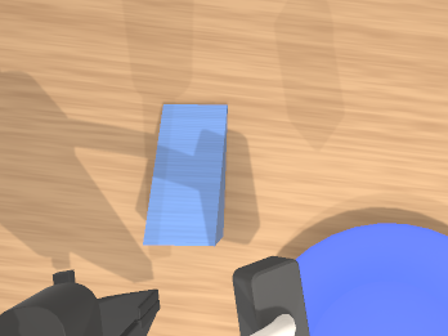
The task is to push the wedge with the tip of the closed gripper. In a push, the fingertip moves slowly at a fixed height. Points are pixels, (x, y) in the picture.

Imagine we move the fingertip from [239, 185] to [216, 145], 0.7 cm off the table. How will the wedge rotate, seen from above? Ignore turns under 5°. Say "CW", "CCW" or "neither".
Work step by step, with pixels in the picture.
In the picture, it goes mostly up.
The center of mass is at [189, 189].
The push's line passes right of the center of mass.
Pushing up, right of the center of mass, turns it counterclockwise.
Answer: CCW
